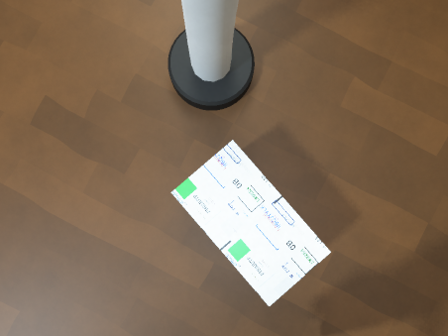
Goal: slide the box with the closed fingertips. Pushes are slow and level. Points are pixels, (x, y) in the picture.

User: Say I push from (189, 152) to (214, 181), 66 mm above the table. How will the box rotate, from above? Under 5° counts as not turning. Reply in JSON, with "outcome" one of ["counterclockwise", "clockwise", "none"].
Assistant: {"outcome": "none"}
